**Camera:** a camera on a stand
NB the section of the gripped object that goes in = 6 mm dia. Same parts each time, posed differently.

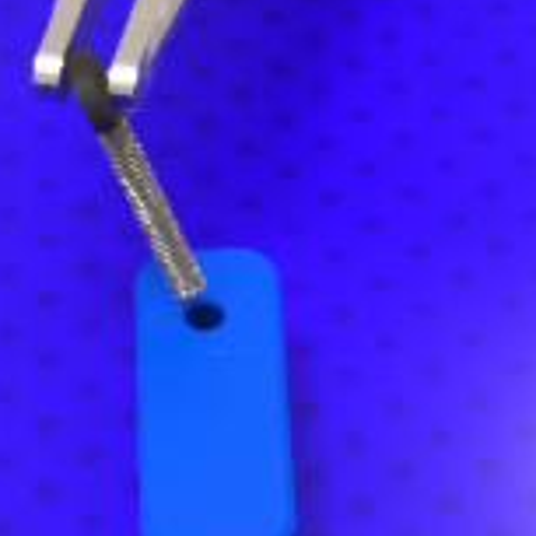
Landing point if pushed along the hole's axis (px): (191,318)
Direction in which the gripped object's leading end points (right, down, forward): [0.41, 0.90, 0.18]
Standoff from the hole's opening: 7 mm

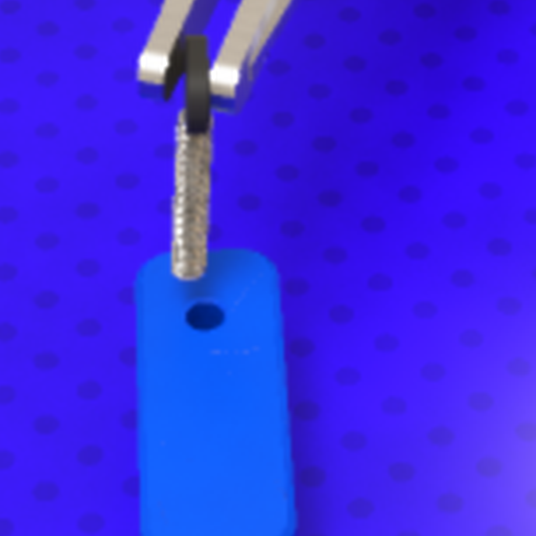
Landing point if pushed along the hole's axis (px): (189,297)
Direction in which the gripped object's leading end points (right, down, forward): [-0.06, 0.86, 0.50]
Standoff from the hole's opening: 6 mm

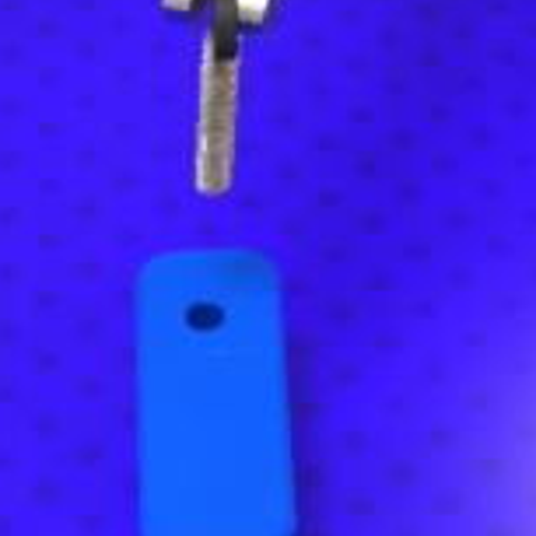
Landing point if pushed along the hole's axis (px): (217,310)
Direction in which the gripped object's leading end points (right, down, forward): [-0.07, 0.80, 0.60]
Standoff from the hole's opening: 30 mm

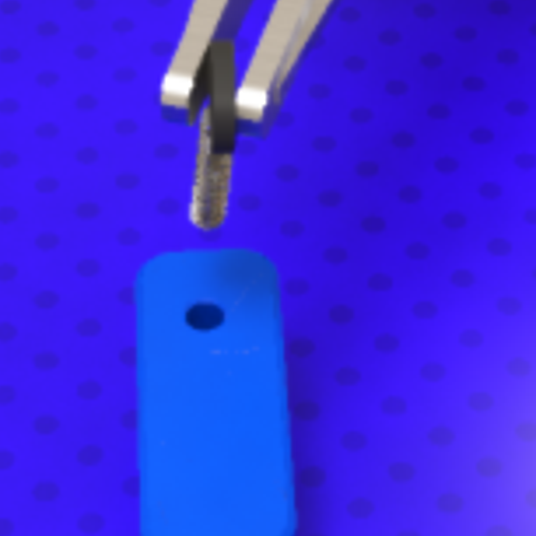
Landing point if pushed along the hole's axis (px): (211,297)
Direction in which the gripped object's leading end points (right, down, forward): [-0.09, 0.59, 0.80]
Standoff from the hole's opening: 19 mm

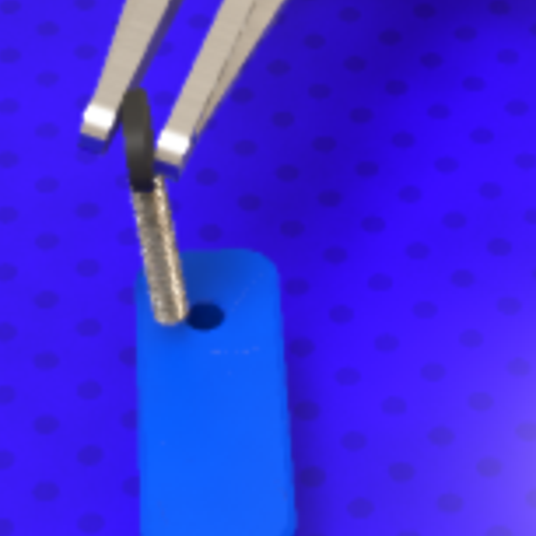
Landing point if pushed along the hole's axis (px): (172,331)
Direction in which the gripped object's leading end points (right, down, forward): [0.11, 0.82, 0.56]
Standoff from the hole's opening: 4 mm

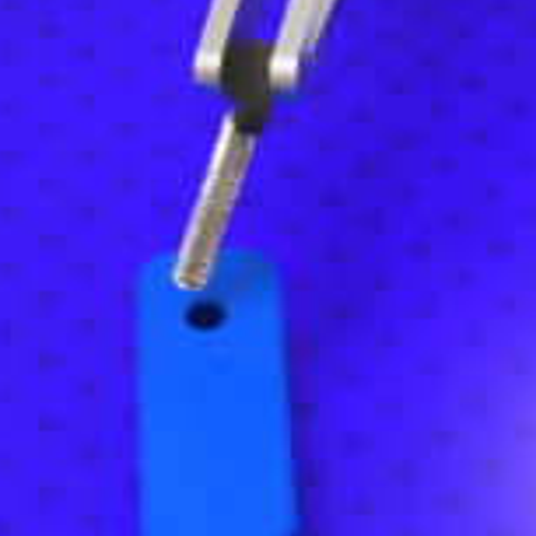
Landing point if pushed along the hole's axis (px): (190,324)
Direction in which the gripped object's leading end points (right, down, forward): [-0.30, 0.88, 0.37]
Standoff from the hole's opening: 10 mm

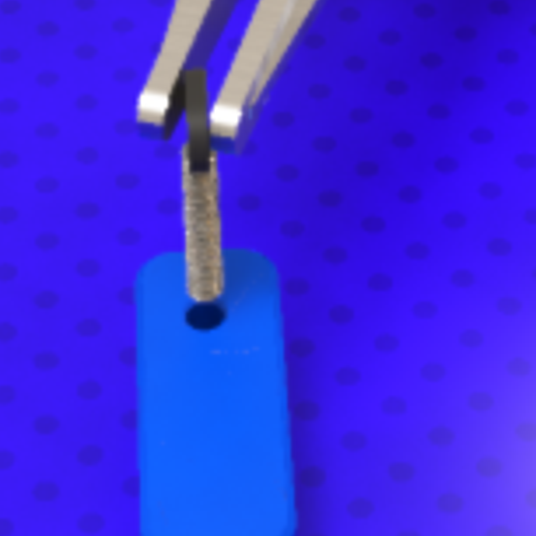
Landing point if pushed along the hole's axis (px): (206,314)
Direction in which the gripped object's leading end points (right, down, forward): [0.01, 0.80, 0.59]
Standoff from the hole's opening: 6 mm

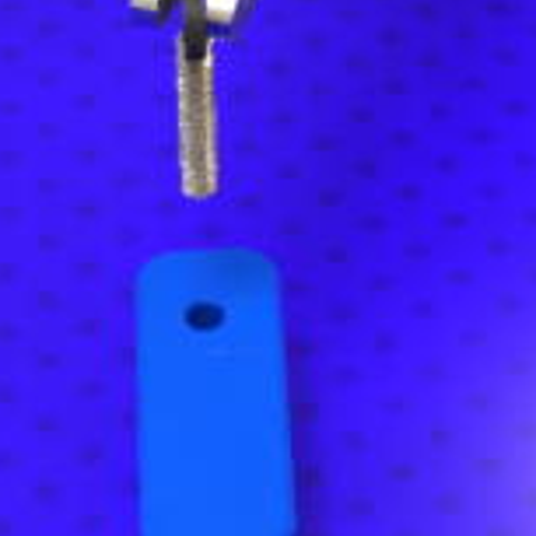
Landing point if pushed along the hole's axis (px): (204,313)
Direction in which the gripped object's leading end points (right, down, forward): [0.01, 0.81, 0.59]
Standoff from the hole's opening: 29 mm
